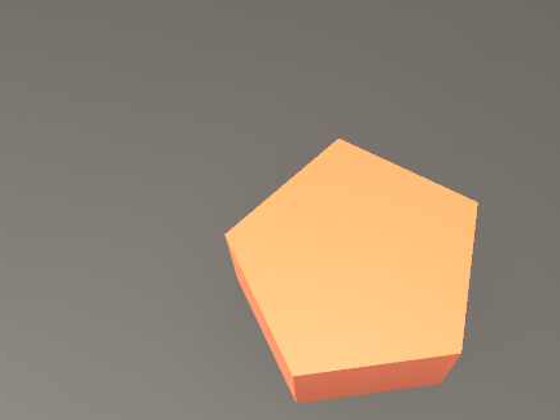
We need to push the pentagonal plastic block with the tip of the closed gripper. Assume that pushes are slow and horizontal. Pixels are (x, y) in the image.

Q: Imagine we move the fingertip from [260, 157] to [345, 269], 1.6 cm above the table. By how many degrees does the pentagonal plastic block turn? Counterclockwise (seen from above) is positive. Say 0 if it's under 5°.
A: 0
